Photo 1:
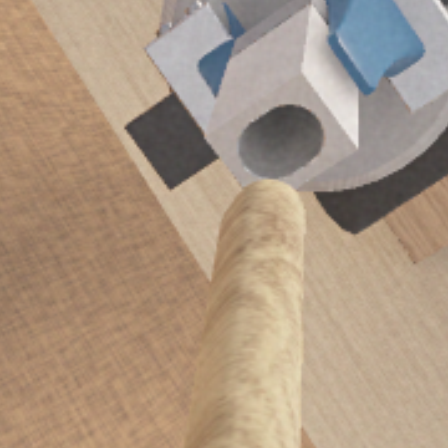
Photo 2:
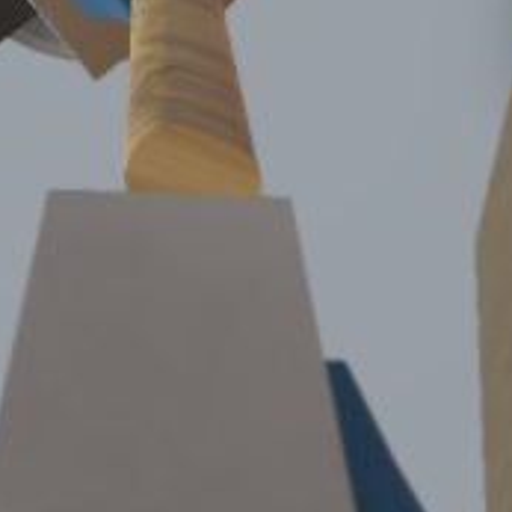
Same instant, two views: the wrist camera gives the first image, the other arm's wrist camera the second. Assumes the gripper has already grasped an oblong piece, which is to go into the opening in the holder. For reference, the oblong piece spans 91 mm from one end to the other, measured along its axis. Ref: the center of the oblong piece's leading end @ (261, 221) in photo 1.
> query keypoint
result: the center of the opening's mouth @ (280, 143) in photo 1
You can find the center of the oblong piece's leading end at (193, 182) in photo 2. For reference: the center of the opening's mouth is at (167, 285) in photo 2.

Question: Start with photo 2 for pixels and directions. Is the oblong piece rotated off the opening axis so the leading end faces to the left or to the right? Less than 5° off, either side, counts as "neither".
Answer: neither
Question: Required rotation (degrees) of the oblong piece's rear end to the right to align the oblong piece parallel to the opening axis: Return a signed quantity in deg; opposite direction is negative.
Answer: 1
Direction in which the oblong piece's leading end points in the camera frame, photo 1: [0.13, -0.44, 0.89]
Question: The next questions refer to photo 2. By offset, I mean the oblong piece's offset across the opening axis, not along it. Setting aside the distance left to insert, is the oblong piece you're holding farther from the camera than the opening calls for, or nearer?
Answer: Farther
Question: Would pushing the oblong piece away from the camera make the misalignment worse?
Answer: Yes
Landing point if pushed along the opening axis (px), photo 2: (197, 301)
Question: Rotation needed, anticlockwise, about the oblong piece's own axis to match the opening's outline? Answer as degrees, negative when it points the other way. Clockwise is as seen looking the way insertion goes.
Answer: -22
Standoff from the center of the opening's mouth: 2.39 cm
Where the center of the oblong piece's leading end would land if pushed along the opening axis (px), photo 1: (272, 157)
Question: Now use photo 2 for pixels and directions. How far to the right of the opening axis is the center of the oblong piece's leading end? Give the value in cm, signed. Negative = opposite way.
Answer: 0.23
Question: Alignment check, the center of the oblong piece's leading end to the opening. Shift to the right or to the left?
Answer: Left
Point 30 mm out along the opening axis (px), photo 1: (267, 224)
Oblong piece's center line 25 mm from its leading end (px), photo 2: (186, 102)
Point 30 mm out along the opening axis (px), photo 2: (168, 146)
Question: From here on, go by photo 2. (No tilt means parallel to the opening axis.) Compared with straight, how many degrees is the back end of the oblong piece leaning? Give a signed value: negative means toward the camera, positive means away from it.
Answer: +2°
